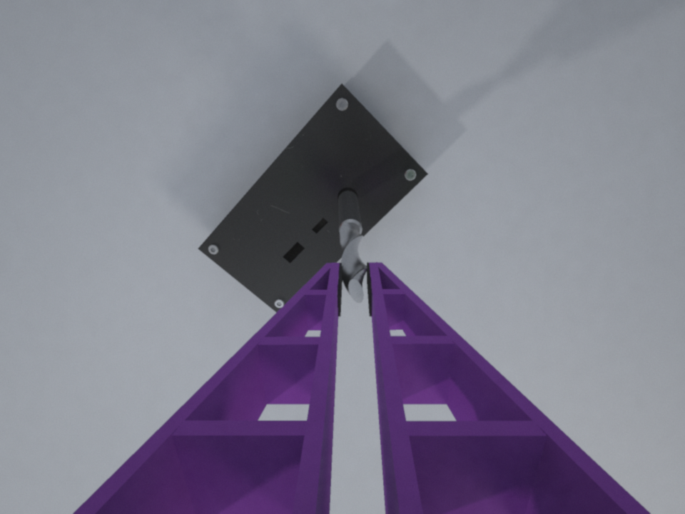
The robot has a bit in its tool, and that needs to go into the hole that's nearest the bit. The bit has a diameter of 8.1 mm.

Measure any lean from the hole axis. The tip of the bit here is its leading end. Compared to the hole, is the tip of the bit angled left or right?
Left.
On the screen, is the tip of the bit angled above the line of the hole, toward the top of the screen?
Yes
